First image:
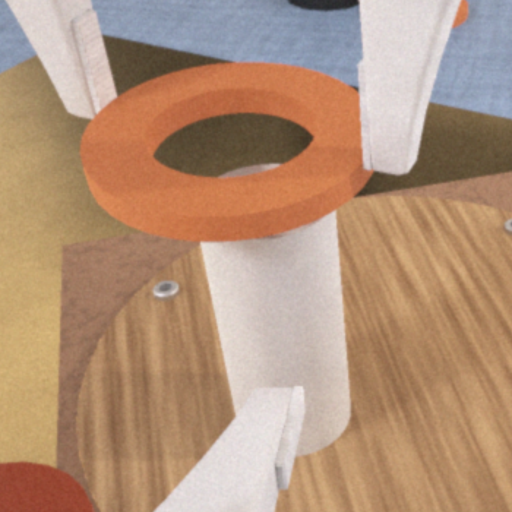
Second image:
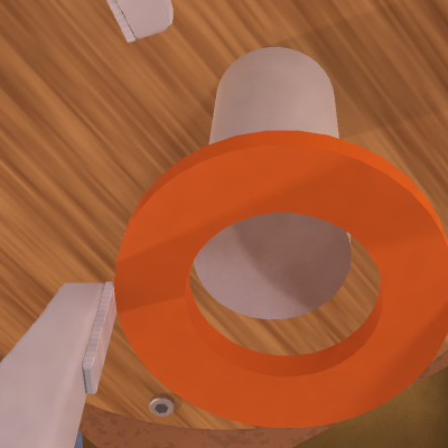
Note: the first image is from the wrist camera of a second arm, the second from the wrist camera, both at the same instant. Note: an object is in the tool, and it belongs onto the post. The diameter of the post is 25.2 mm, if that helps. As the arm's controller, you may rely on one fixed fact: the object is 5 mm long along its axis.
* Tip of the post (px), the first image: [264, 199]
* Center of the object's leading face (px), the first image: [236, 154]
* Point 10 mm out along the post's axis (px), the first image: [257, 151]
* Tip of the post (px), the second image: [272, 257]
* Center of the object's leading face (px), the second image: [285, 279]
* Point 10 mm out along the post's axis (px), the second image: [271, 295]
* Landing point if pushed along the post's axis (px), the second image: [285, 237]
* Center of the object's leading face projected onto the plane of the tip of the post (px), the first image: [244, 208]

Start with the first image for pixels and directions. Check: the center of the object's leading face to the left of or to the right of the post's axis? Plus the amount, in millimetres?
Left, 4 mm

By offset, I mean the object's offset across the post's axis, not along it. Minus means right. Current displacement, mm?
4 mm

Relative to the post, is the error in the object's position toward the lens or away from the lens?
Toward the lens

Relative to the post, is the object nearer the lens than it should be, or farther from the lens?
Nearer

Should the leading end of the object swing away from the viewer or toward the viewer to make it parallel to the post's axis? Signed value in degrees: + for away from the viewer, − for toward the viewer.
-3

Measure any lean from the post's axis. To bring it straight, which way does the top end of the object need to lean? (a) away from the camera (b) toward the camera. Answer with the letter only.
a

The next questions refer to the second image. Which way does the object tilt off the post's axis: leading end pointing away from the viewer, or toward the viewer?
Away

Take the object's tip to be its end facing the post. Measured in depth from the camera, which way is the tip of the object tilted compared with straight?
Away from the camera
